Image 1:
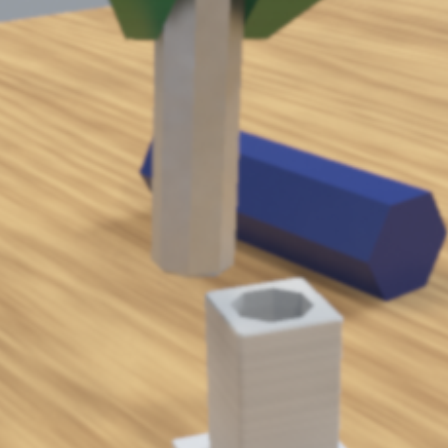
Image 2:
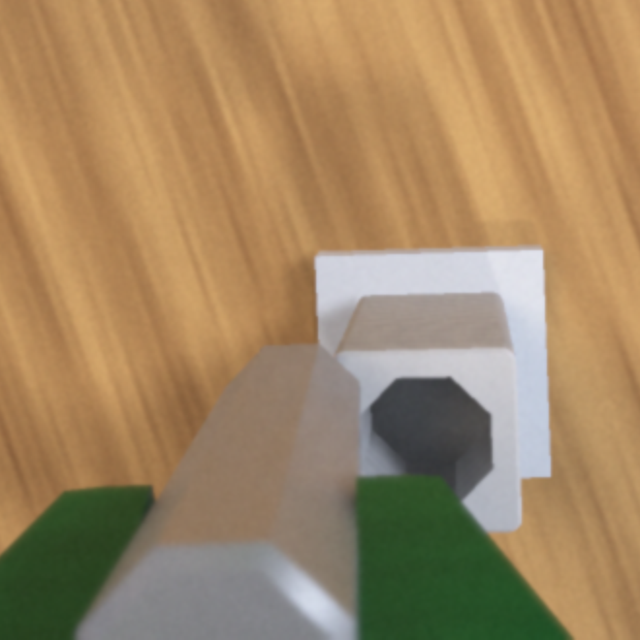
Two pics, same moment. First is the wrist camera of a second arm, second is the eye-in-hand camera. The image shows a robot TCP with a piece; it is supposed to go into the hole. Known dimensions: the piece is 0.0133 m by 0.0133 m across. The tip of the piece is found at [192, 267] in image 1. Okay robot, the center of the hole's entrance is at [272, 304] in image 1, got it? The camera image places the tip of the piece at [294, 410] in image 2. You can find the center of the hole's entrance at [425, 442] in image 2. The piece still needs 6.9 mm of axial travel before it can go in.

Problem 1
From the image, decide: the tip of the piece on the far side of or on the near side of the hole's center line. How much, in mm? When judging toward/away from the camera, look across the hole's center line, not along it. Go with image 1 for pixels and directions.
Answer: far side, 1.2 mm
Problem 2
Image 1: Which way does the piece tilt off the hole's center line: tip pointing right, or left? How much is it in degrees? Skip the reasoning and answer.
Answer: left, 3.2°
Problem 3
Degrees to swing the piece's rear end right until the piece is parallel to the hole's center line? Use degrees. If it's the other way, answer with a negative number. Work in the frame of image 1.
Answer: -3.2
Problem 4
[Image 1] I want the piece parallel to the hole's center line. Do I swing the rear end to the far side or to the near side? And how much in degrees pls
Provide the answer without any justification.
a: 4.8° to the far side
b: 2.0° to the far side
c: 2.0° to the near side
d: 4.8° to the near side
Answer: d
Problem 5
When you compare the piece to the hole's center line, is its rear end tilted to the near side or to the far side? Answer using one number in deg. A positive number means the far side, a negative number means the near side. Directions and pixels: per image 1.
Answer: 4.8
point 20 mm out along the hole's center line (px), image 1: [271, 196]
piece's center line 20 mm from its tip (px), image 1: [195, 153]
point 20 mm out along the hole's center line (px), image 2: [419, 513]
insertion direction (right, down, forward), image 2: [0.08, -0.03, 1.00]
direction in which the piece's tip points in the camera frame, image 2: [0.00, 0.04, 1.00]
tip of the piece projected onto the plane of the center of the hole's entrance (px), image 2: [303, 391]
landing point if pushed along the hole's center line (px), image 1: [193, 303]
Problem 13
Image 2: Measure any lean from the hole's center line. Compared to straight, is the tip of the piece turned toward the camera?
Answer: No
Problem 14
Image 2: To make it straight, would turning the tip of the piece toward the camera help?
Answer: Yes
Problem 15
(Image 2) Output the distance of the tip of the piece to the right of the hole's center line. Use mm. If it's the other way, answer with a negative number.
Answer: -13.8
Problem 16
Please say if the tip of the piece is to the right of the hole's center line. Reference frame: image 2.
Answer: no
